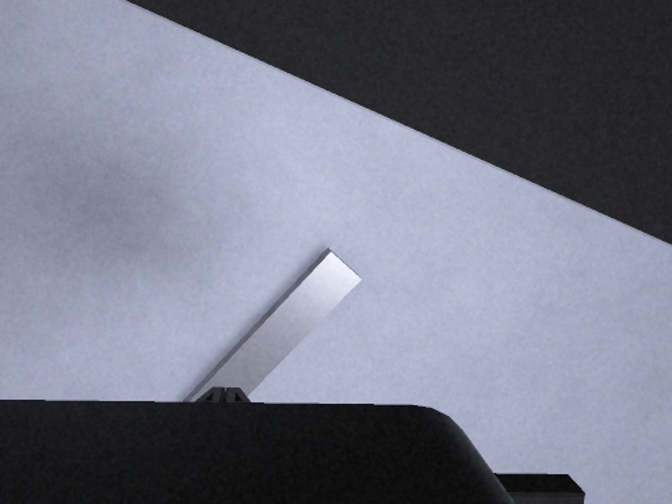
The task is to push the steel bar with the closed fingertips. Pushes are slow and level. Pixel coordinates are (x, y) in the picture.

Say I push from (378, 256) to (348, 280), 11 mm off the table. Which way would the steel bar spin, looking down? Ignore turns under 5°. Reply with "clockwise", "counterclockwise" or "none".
none
